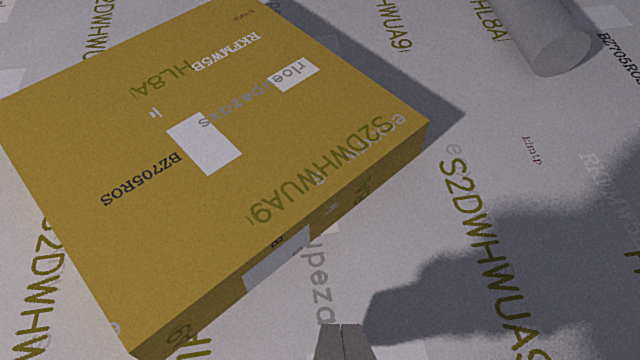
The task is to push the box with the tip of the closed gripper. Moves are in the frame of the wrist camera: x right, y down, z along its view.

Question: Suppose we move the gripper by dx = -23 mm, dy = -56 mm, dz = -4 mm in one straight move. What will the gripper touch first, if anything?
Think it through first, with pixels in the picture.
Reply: Path of the gripper's tip: [340, 346] to [264, 162]
Height above the table: 14 mm to 50 mm
Nothing is in the way.
Answer: Nothing

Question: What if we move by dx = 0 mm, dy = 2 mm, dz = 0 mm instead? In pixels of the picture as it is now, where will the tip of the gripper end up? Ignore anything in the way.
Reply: [340, 353]

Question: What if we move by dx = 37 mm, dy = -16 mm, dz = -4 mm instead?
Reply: [466, 298]

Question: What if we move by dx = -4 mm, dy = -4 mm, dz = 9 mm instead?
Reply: [326, 324]
